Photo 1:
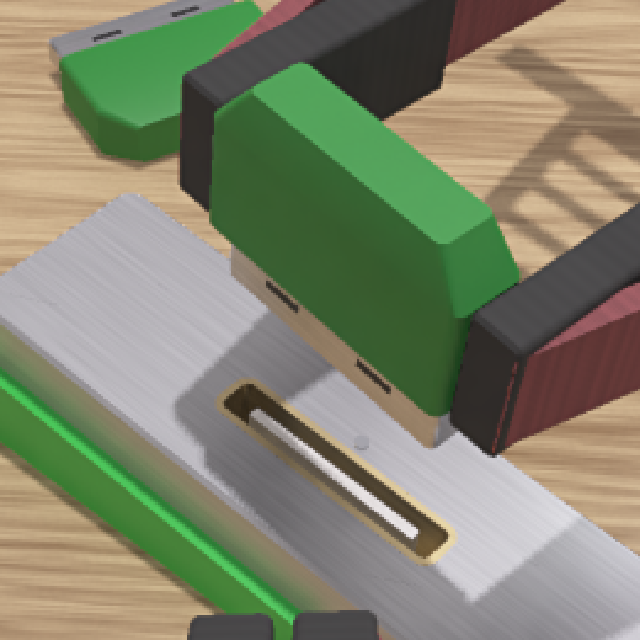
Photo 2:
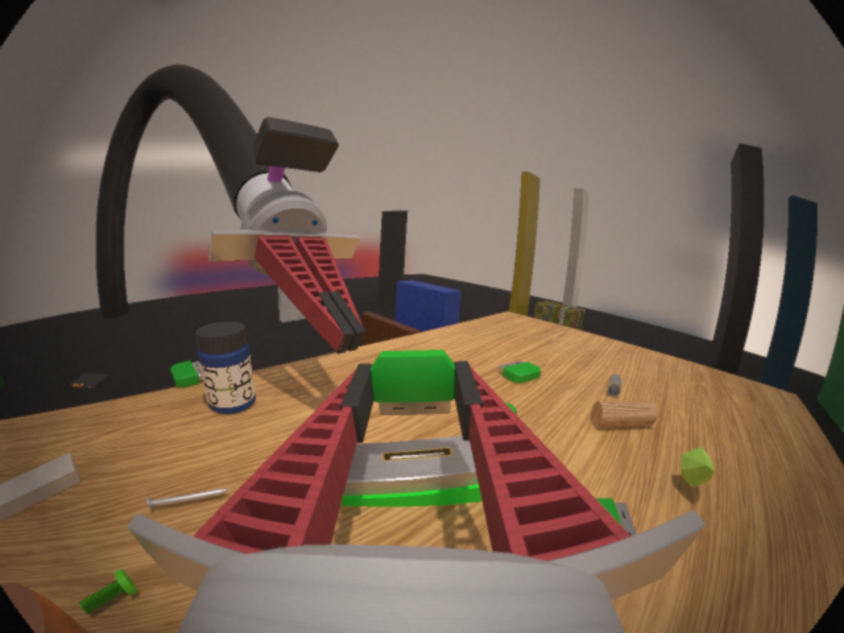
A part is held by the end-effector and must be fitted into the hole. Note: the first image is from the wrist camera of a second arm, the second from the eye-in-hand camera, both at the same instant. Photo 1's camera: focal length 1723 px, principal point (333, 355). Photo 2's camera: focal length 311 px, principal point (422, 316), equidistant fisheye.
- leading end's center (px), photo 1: (340, 348)
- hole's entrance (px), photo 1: (333, 468)
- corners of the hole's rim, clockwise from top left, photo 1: (219, 403), (247, 380), (452, 535), (425, 561)
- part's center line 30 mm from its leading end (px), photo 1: (368, 154)
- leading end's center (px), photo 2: (414, 412)
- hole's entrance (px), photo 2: (417, 454)
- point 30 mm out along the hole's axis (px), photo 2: (415, 405)
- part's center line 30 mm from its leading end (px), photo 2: (412, 354)
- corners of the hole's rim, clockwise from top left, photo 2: (383, 453), (449, 448), (451, 454), (384, 460)
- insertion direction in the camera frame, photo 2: [0.03, 0.96, 0.26]
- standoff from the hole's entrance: 24.9 mm
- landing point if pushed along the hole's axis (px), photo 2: (416, 451)
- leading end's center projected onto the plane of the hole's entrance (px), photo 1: (321, 478)

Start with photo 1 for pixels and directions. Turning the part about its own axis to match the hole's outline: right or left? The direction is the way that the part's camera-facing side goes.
right

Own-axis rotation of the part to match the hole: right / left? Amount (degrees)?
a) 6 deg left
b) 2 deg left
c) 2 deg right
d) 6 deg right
d

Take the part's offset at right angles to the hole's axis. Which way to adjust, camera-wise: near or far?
Far.

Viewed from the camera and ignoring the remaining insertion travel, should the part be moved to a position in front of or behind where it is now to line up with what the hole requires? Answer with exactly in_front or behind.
behind

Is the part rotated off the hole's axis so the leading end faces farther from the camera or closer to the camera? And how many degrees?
0 deg

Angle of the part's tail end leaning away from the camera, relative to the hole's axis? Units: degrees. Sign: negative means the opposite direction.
0

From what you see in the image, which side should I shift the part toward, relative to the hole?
The right

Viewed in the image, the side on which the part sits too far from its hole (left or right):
Left
